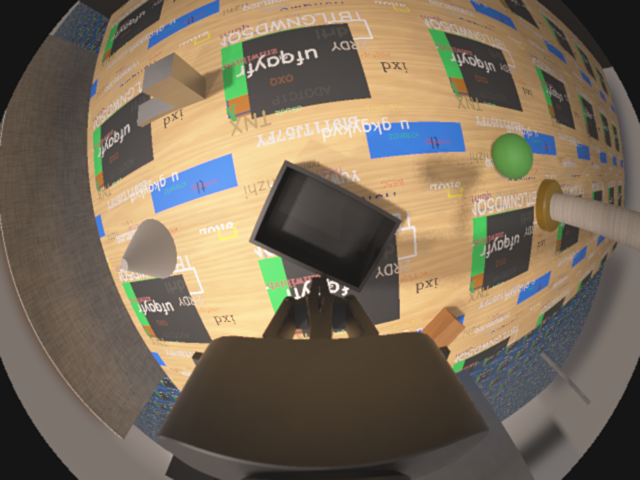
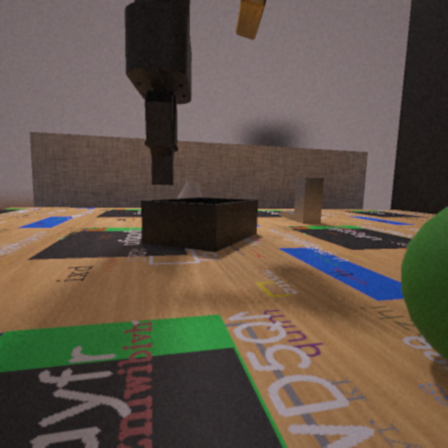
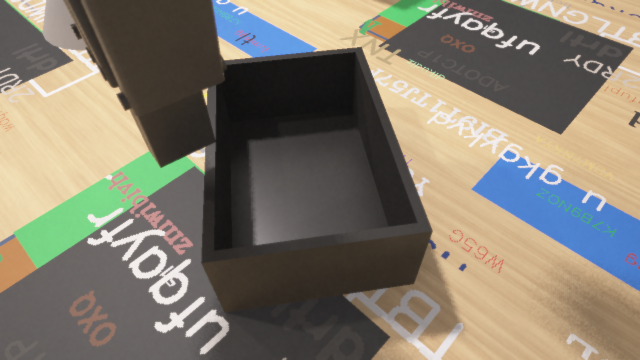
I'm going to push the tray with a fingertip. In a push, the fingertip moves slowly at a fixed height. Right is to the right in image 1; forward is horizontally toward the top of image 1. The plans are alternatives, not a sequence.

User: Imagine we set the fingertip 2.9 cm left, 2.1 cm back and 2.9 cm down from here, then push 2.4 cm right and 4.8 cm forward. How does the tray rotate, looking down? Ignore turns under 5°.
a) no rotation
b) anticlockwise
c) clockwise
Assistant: a

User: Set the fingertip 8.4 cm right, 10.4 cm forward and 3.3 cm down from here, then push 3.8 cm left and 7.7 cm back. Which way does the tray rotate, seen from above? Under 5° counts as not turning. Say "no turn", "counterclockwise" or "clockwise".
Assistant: clockwise

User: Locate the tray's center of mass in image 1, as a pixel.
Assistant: [324, 225]
